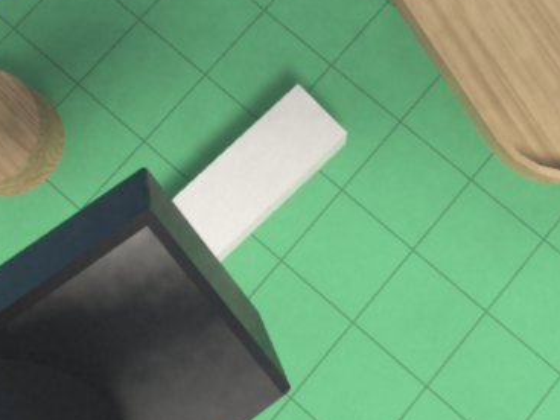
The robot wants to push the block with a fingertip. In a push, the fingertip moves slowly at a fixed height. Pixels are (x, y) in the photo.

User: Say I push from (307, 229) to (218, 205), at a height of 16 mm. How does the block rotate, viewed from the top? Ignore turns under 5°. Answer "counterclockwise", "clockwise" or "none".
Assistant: clockwise
